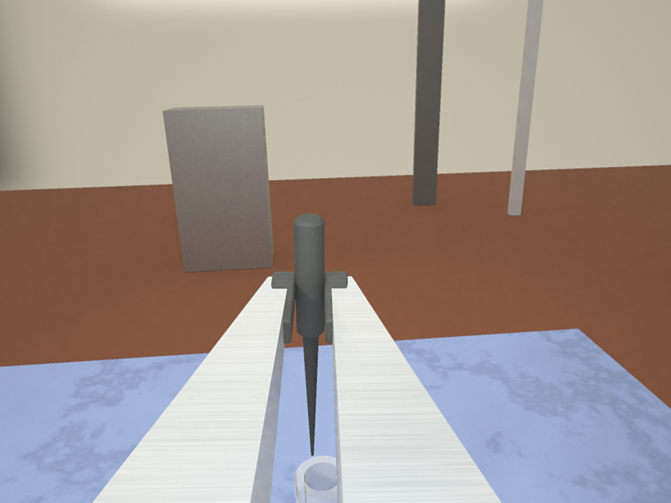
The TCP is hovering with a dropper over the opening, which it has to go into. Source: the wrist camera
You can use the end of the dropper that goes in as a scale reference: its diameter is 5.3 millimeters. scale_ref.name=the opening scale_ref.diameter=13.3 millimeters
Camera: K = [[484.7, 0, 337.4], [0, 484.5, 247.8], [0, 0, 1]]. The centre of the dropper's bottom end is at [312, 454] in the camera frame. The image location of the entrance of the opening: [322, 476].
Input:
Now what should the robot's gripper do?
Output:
Tilt the dropper's back end 5° to the far side, pivoting on its lower end. Shift the dropper 3.3 mm right and 2.9 mm to the near side. Then slide it straight in.
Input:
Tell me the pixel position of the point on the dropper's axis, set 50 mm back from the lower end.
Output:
[310, 338]
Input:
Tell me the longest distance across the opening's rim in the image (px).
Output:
37 px
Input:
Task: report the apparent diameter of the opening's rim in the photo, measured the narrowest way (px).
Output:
28 px
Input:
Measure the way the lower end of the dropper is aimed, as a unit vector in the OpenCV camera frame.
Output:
[-0.01, 0.91, 0.41]
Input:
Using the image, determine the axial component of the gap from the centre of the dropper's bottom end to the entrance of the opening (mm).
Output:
7.2 mm
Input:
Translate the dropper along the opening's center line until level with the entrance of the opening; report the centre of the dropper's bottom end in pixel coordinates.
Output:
[313, 470]
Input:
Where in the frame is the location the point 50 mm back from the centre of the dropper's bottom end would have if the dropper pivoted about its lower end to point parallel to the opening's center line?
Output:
[306, 330]
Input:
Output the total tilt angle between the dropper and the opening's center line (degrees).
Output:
5°
